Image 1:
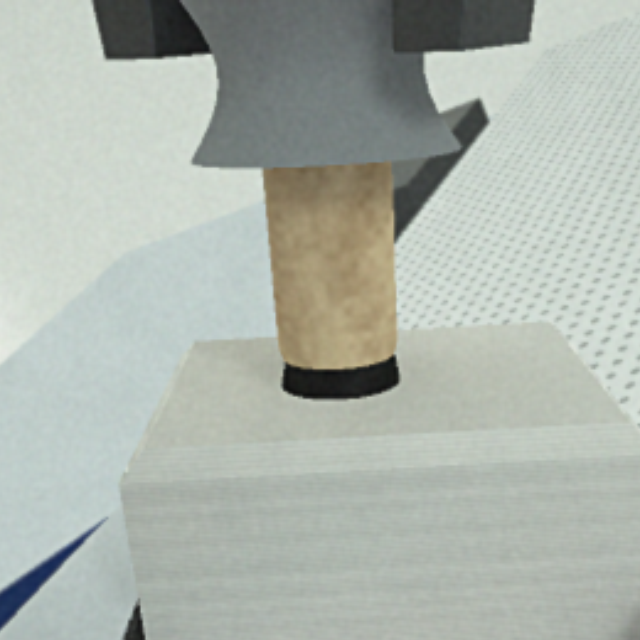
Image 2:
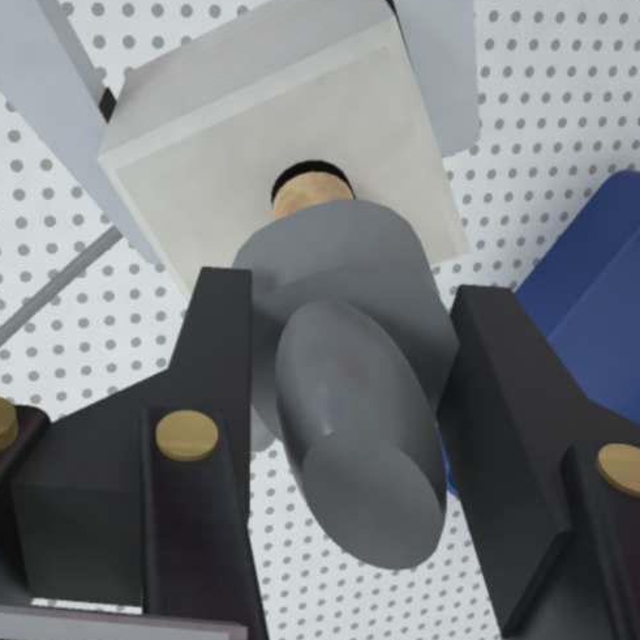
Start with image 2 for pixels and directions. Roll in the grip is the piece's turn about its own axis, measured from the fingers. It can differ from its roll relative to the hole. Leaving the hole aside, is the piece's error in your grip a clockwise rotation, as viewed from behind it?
No

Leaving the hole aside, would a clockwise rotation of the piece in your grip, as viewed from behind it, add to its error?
No
